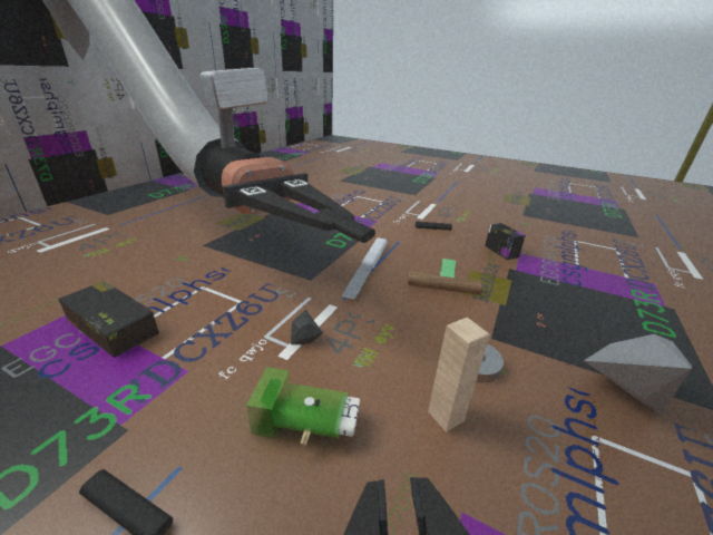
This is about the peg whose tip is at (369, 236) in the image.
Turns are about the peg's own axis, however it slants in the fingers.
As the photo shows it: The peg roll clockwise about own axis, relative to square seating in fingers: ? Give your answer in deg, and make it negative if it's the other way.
-14

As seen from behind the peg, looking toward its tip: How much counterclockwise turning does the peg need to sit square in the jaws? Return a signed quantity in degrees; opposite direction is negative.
14

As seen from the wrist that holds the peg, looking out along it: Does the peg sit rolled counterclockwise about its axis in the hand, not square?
No

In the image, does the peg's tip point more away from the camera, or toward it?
Toward
